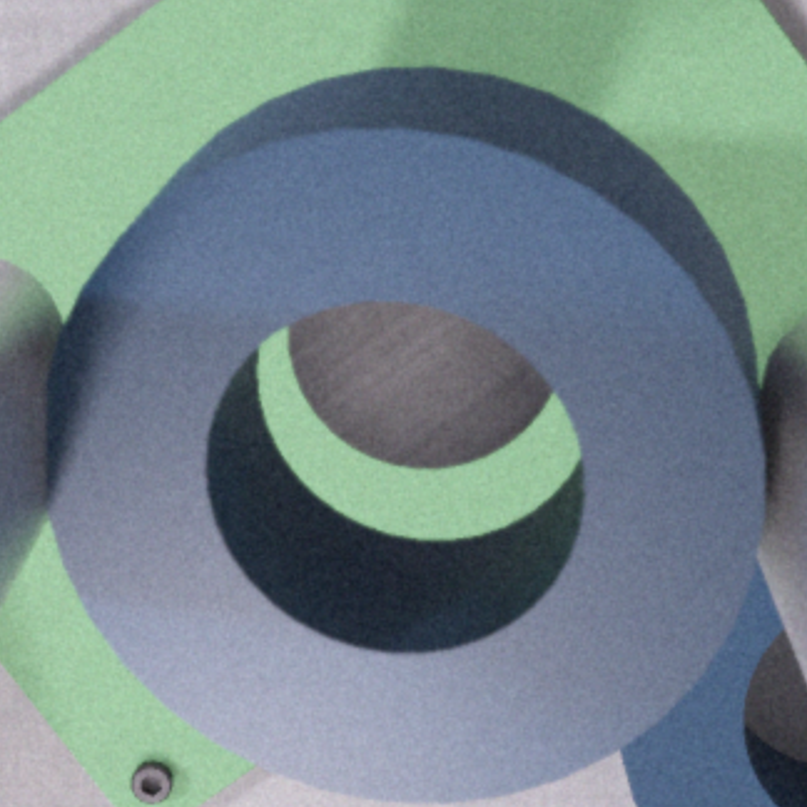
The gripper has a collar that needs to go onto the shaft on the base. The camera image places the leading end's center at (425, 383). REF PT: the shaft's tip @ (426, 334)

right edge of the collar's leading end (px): (757, 402)
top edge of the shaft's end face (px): (427, 196)
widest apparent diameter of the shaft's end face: 279 px
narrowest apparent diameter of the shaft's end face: 271 px
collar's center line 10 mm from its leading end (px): (408, 433)
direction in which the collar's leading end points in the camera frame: [0.16, -0.27, 0.95]
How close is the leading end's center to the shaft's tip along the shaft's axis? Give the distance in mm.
Hard to tell when looking along the axis: about 1 to 19 mm. A look from the side would help.
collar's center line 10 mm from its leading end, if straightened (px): (424, 417)
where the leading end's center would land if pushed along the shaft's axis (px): (425, 368)
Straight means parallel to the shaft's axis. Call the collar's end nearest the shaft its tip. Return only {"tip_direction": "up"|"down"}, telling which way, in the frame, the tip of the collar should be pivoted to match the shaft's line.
{"tip_direction": "down"}
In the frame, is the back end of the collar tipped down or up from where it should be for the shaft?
down
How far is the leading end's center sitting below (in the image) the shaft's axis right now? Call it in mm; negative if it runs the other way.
2.9
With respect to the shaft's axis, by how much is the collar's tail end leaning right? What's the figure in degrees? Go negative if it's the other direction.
-7
